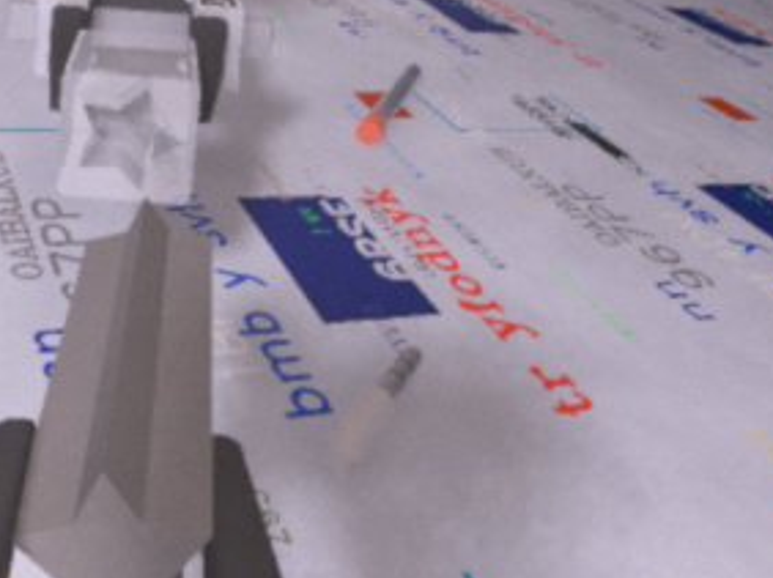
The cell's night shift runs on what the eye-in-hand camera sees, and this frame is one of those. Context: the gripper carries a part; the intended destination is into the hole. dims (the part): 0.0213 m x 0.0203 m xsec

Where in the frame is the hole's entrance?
[127, 139]

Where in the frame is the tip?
[150, 257]

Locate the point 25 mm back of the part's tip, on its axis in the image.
[139, 343]

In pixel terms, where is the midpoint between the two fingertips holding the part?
[117, 438]

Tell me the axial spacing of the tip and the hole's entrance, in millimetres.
68

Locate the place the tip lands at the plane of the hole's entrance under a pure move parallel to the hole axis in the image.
[156, 117]

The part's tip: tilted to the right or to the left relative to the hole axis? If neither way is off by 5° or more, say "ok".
ok

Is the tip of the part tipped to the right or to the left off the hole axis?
right

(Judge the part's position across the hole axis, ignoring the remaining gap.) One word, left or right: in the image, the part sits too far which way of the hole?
right

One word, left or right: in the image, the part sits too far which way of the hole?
right

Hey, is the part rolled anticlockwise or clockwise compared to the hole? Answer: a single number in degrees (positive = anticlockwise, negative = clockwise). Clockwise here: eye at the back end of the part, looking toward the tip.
27

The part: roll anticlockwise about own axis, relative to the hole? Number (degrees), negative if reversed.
27

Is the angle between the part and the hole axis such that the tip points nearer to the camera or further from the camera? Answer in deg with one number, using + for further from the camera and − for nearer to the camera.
-1

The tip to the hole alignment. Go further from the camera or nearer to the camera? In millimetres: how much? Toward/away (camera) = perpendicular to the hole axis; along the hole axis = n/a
6 mm further
